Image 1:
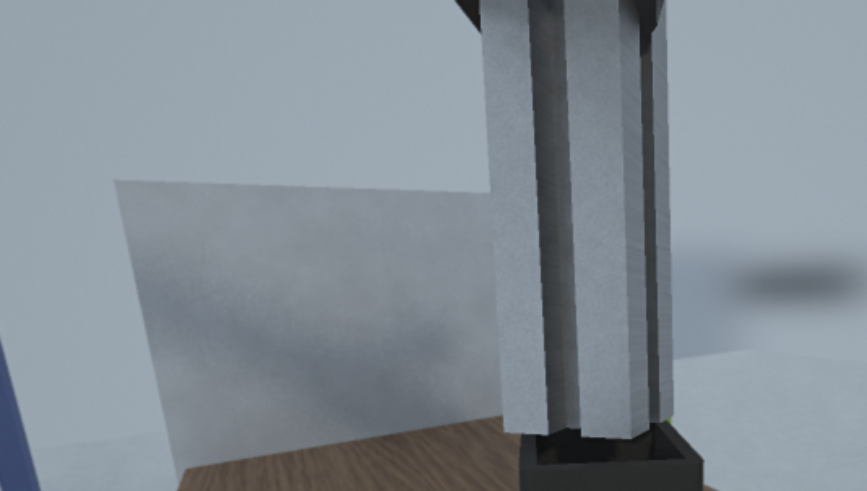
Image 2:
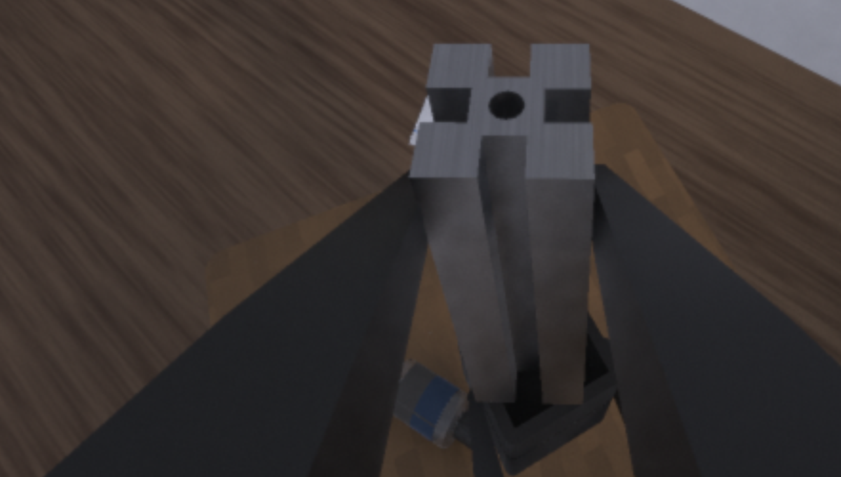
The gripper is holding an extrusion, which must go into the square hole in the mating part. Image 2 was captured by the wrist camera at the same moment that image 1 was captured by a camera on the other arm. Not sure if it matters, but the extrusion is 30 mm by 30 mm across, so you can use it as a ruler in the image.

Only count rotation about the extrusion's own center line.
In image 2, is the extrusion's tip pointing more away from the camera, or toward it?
Away
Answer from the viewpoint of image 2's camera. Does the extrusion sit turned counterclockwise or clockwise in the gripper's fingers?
Clockwise
